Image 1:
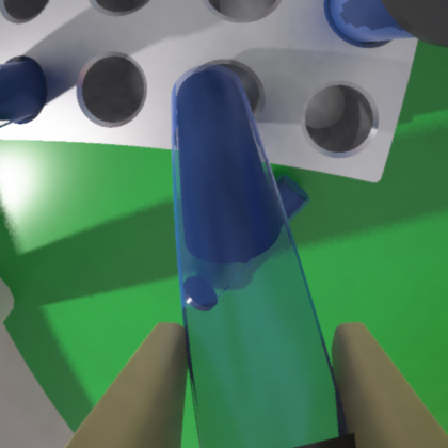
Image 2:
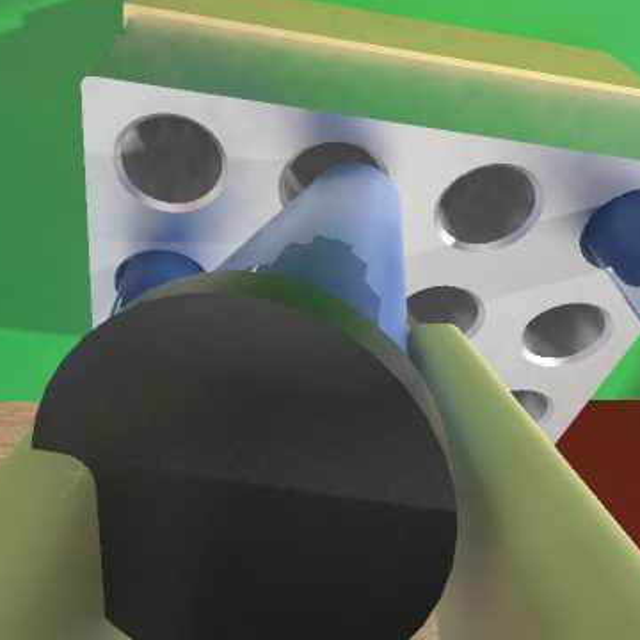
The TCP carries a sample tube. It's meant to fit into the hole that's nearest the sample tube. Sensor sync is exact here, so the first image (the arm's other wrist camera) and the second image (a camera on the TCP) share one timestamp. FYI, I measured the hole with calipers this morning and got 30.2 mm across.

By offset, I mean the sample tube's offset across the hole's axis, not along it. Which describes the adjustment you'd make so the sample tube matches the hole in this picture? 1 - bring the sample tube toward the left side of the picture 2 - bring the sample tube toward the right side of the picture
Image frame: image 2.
1

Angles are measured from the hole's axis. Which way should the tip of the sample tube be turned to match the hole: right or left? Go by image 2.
Left

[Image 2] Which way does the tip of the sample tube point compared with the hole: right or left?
Right

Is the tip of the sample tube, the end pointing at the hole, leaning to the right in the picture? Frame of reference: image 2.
Yes

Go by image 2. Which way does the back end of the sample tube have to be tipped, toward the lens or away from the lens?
Away from the lens

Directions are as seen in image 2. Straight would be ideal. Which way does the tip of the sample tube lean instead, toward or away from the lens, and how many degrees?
Away from the lens, 26°

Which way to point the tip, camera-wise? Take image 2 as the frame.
Toward the camera.

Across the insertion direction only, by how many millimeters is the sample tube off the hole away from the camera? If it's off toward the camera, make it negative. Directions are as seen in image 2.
+4 mm

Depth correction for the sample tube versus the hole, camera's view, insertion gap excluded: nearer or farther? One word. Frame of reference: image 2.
nearer

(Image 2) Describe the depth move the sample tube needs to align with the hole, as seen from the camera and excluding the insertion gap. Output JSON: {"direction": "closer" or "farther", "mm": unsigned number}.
{"direction": "closer", "mm": 4}
